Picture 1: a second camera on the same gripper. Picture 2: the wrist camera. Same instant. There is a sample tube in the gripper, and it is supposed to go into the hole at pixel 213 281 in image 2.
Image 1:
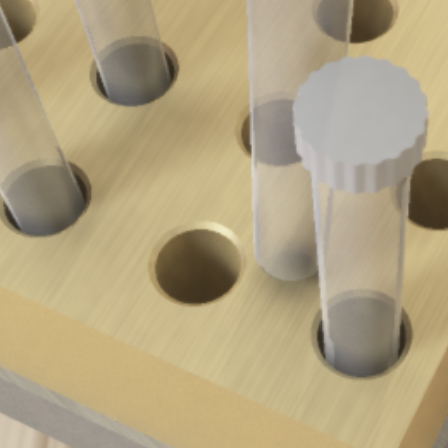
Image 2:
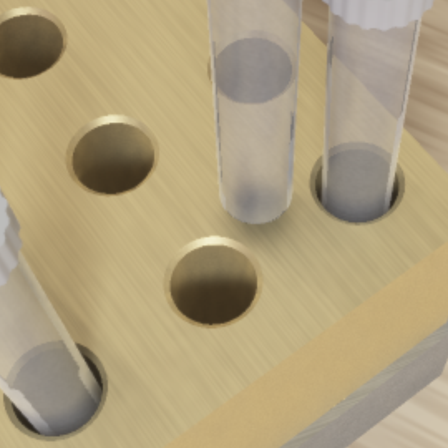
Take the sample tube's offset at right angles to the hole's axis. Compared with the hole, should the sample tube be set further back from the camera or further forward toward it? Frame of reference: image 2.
Further forward
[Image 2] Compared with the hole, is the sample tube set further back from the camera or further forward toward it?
Further back
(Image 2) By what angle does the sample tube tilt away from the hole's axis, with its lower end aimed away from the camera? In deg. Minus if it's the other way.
-4
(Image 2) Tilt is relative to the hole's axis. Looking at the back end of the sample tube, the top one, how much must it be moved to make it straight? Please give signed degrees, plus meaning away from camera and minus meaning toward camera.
-4°
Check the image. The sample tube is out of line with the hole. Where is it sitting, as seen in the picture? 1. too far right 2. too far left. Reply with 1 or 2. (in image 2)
1
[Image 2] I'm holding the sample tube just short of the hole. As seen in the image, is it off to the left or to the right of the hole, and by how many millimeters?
To the right, 10 mm
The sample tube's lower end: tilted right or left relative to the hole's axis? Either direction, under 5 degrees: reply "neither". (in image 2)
neither
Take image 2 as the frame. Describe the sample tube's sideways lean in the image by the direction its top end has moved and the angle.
Right, 3°
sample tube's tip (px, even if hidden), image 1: (291, 251)
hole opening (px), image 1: (197, 263)
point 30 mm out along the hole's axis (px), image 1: (169, 166)
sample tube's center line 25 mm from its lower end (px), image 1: (294, 169)
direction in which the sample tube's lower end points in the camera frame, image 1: [-0.06, 0.43, 0.90]
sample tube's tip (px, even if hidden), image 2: (255, 195)
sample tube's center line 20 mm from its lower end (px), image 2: (255, 129)
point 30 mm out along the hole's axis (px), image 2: (197, 201)
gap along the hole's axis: 3 mm
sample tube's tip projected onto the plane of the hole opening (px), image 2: (256, 204)
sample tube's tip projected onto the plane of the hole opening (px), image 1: (292, 261)
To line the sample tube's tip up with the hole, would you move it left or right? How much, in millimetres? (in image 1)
17 mm left
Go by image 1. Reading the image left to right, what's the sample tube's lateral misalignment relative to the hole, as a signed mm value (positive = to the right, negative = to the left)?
+17 mm
